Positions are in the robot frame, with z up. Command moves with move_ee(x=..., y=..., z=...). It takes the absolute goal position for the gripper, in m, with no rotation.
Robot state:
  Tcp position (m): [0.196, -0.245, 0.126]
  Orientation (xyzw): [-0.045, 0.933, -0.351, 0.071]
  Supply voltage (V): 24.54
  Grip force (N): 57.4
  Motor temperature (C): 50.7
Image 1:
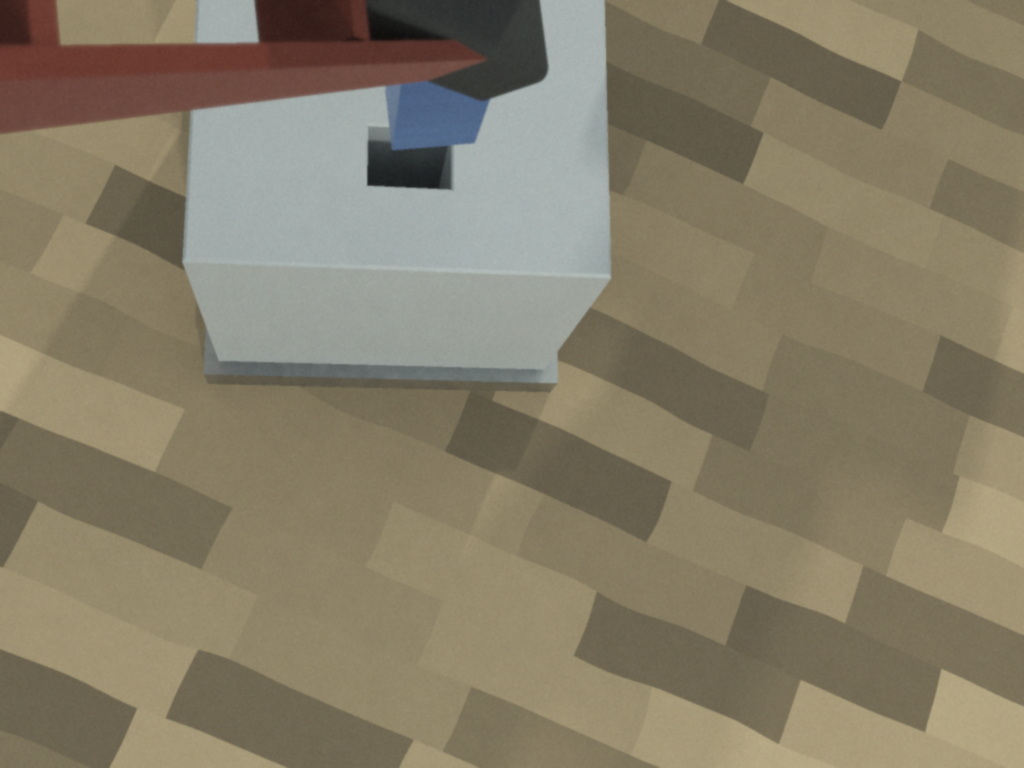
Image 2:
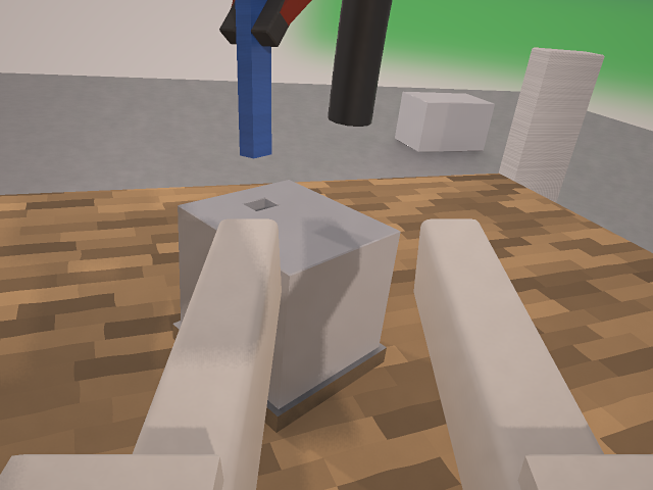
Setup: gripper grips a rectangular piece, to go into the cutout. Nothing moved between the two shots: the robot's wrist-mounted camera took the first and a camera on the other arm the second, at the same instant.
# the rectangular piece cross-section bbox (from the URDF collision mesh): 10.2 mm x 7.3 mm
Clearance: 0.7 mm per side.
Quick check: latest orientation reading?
[-0.045, 0.933, -0.351, 0.071]

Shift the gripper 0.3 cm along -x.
move_ee(x=0.193, y=-0.245, z=0.126)
